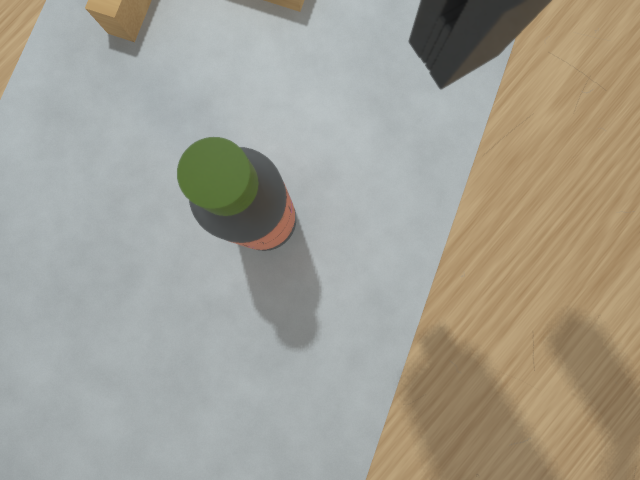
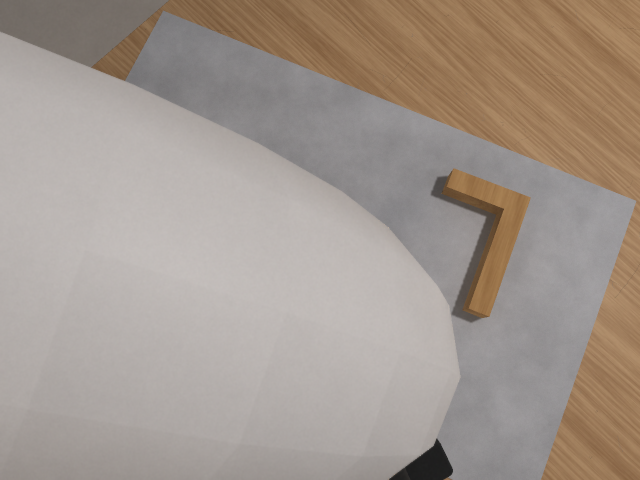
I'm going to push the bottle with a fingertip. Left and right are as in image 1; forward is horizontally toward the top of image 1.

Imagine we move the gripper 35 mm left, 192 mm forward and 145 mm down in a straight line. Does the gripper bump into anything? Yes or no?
No
